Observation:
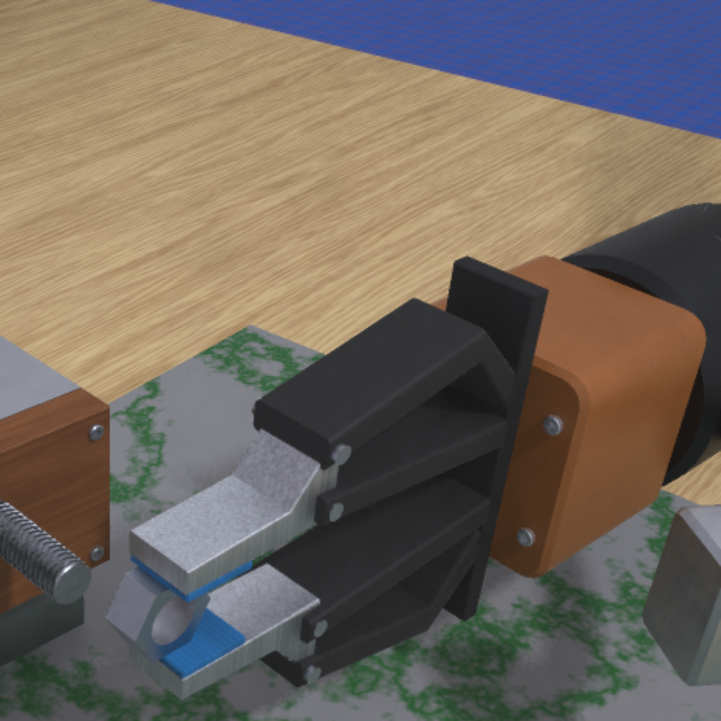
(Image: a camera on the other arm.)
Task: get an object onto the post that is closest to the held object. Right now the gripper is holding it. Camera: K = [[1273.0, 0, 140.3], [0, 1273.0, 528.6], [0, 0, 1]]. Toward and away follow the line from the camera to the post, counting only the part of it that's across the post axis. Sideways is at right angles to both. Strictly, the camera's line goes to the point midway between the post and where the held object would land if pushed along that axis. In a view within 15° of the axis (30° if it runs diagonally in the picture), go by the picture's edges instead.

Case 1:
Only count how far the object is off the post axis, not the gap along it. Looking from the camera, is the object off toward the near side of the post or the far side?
Near side
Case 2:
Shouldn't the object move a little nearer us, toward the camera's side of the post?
No
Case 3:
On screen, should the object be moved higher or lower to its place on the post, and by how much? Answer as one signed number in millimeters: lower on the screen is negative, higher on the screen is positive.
-7.7 mm
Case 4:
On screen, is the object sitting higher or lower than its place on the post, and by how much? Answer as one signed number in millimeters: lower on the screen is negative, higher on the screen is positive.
+7.7 mm
